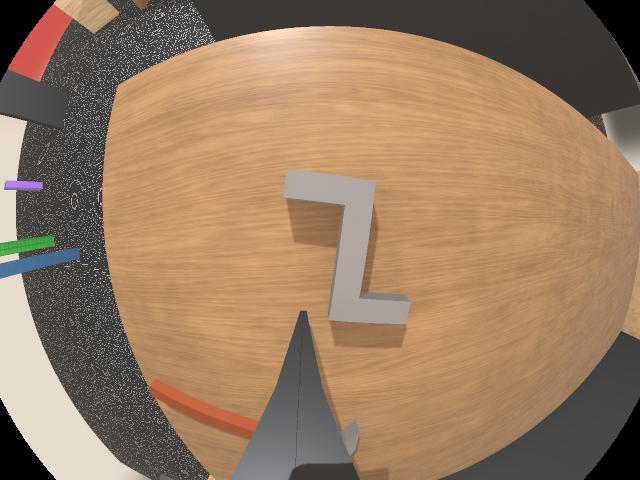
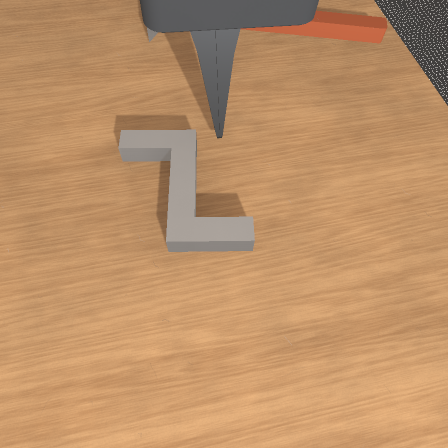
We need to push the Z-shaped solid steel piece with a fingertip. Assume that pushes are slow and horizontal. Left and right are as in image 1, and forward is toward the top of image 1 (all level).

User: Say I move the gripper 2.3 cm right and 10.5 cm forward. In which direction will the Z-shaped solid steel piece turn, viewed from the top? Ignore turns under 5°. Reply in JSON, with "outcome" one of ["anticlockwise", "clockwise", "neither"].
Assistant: {"outcome": "clockwise"}
